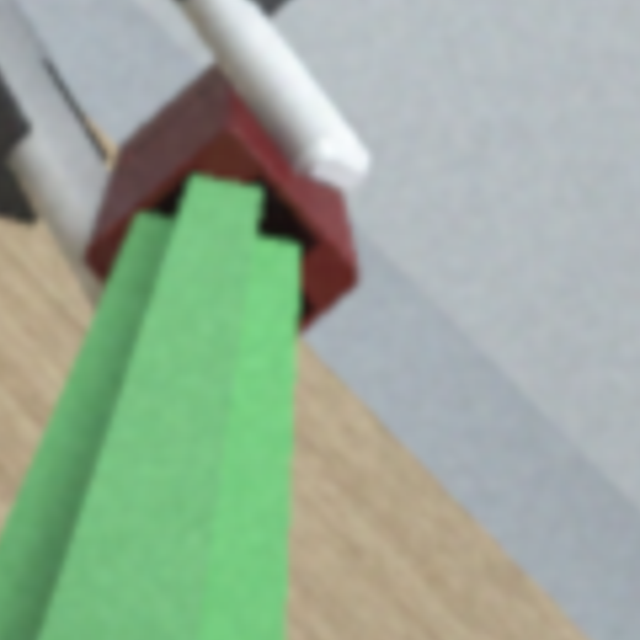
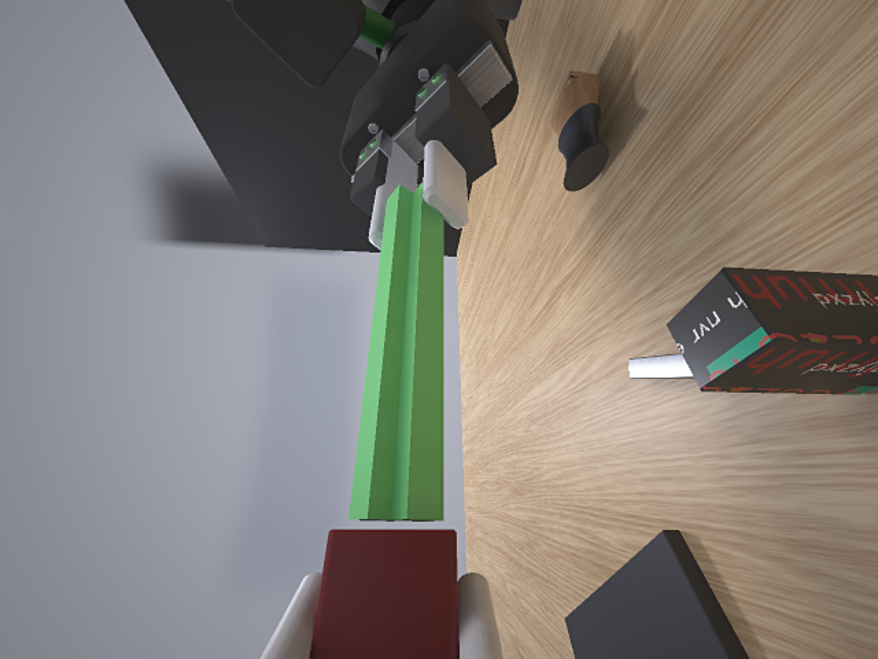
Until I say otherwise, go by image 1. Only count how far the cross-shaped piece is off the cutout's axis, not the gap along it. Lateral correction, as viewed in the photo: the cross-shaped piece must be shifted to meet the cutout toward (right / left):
Right
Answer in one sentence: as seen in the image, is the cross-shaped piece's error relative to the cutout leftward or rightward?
Its error is leftward.
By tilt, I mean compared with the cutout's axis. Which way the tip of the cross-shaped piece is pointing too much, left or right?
It points too much to the right.
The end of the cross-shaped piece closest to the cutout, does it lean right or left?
It leans right.
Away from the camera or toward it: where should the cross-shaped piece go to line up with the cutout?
Away from it
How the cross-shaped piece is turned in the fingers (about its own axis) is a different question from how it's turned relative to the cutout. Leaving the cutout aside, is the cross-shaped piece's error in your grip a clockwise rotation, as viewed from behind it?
Yes
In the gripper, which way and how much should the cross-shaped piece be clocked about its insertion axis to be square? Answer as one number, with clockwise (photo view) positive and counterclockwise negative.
-10.0°
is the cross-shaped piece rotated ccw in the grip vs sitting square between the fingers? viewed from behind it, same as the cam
no
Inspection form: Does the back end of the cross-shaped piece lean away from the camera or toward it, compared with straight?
The back end leans 2.4° toward the camera.
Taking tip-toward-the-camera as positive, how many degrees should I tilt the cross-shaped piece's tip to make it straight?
2.4 degrees
